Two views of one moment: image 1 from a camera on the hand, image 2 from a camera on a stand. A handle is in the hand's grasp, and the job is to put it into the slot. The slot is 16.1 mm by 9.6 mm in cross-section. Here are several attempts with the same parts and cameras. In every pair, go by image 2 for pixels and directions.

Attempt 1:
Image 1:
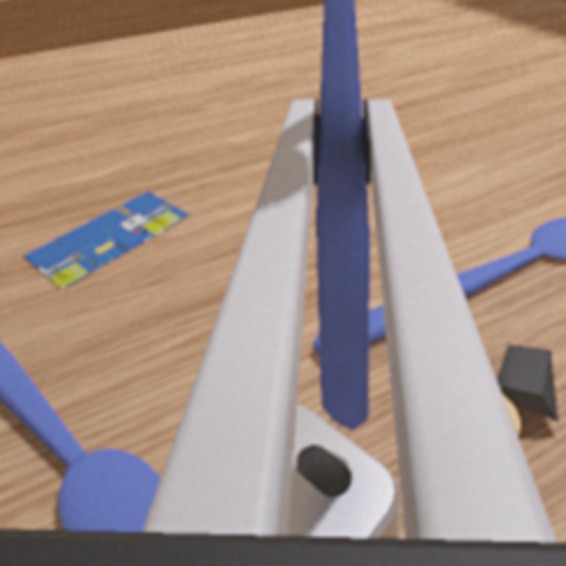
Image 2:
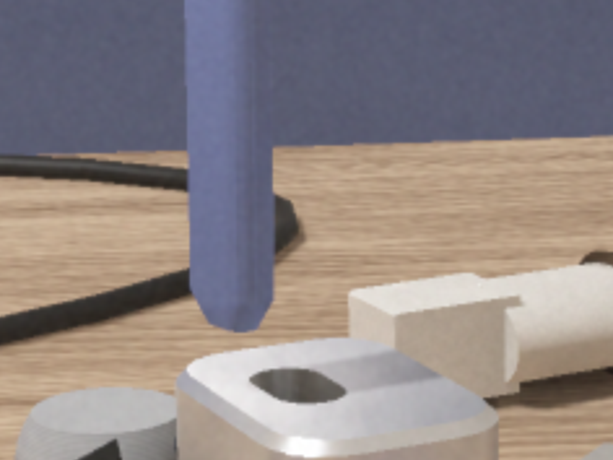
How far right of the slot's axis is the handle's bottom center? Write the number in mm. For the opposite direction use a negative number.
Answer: -8.0
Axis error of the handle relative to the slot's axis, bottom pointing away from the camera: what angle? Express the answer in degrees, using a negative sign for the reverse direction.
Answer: -1
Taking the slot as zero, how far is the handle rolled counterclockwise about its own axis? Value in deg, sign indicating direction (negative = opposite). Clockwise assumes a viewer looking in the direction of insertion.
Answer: +11
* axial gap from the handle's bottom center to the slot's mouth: 9.1 mm

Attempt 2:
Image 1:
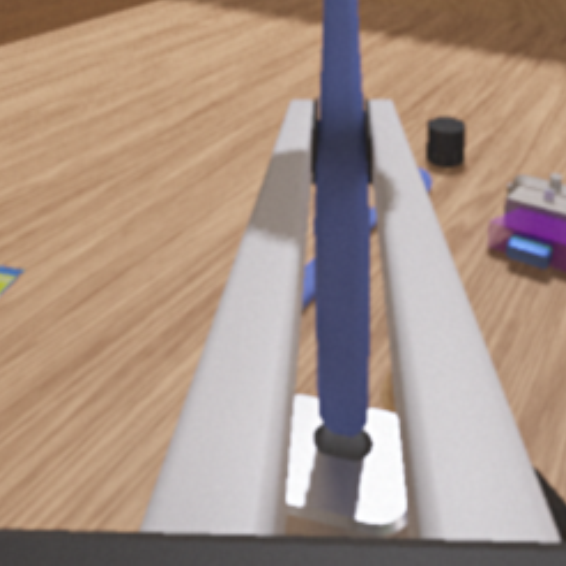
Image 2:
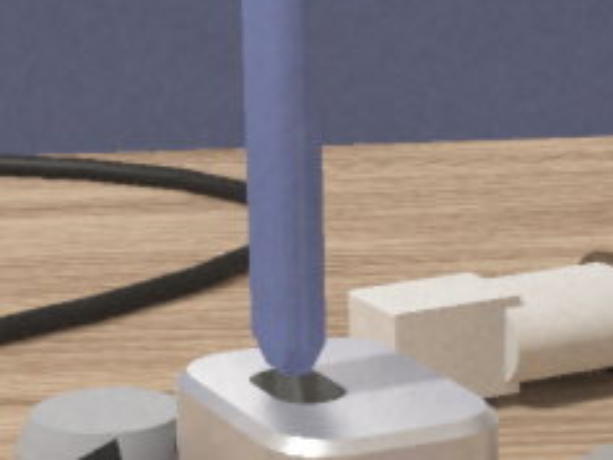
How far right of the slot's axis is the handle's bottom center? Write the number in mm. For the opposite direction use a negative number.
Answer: -1.1
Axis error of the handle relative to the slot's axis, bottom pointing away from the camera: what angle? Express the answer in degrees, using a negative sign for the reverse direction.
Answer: 0
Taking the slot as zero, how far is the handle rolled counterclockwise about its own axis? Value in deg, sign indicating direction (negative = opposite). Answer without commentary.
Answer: 0
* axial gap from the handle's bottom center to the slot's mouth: 2.7 mm
